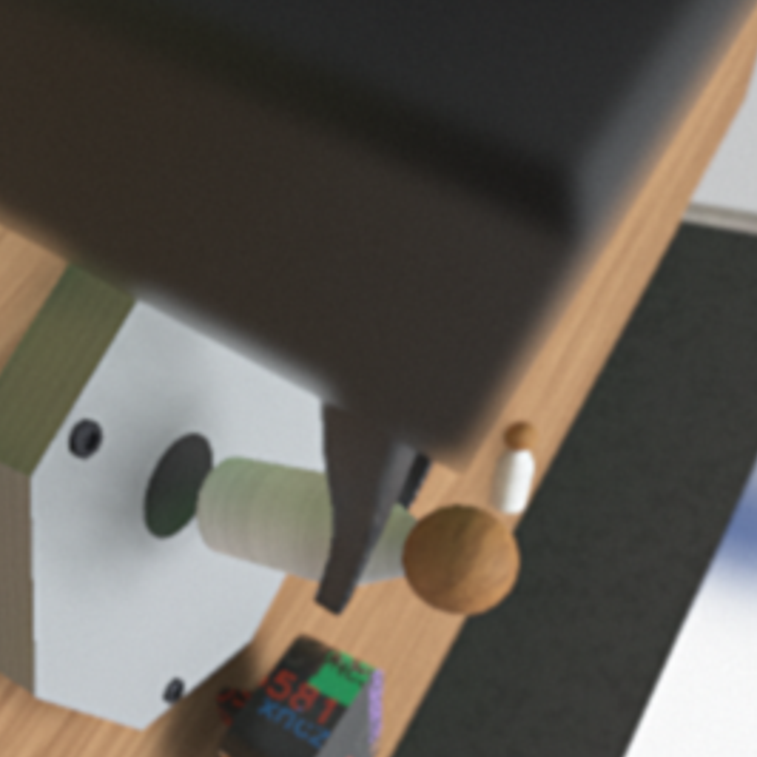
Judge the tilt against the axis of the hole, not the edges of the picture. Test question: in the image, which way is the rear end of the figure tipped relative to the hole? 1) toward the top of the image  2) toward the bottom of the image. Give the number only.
1
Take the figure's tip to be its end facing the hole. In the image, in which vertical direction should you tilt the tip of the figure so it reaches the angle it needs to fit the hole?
Up
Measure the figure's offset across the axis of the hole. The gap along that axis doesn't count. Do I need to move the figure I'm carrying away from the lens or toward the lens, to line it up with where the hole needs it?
I need to move it toward the lens.
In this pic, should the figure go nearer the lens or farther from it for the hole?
Nearer
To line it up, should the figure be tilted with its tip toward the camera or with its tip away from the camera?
Tilt it 12° with its tip toward the camera.
